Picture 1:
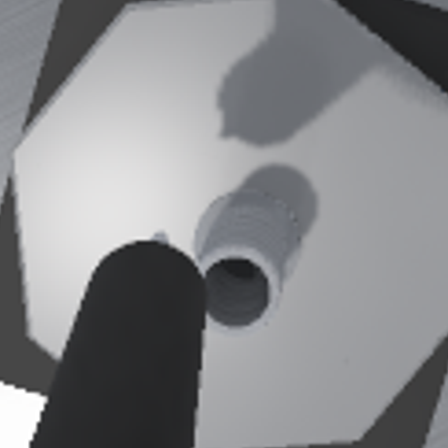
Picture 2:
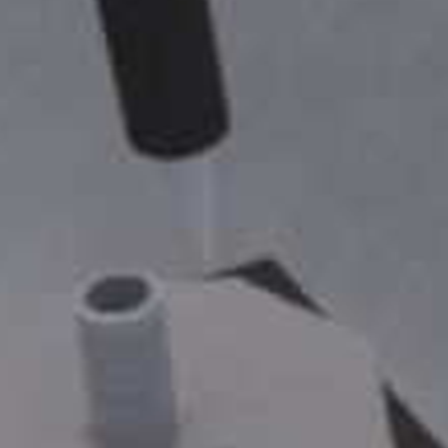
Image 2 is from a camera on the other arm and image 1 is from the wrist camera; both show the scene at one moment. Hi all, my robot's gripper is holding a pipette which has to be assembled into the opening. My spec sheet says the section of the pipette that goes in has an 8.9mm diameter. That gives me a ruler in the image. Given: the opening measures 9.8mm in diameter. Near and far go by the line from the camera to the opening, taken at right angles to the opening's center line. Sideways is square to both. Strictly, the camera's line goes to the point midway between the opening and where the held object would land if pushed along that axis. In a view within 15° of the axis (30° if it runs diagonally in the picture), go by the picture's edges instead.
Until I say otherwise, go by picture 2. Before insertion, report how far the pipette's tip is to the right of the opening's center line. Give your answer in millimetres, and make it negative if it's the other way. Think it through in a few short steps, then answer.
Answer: Tip at [205, 257], opening at [117, 293]
Gap along the axis ≈ 5.8 mm
Pushed straight in, it lands at [208, 290]
Its miss has a component of 90.9 px right
Scale that way ≈ 7.02 px/mm
Offset = 90.9 / 7.02 = 12.9 mm
=> 12.9

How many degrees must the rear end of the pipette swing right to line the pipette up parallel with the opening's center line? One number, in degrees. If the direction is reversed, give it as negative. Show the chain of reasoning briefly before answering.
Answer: Tip at [205, 257]
30 mm back along its center line: [167, 72]
If it were straight, that would be at [186, 69]
The difference has a component of 19.7 px left
At about 7.69 px/mm, that's 19.7 / 7.69 = 2.6 mm
Its rear end leans asin(2.6 / 30) = 5° that way, so its tip points right
=> 5
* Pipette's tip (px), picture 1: [160, 237]
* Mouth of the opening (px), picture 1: [235, 292]
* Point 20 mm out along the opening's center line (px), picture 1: [220, 348]
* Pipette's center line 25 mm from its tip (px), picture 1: [143, 313]
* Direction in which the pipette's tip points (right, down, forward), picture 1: [-0.04, -0.07, 1.00]
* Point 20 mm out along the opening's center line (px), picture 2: [101, 175]
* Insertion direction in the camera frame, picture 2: [0.02, 0.86, 0.51]
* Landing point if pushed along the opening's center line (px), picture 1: [167, 225]

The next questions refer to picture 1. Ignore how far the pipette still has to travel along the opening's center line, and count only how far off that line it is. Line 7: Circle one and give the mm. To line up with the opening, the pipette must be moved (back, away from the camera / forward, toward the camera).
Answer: Back, away from the camera, 5.3 mm

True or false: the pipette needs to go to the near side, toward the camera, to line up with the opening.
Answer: False
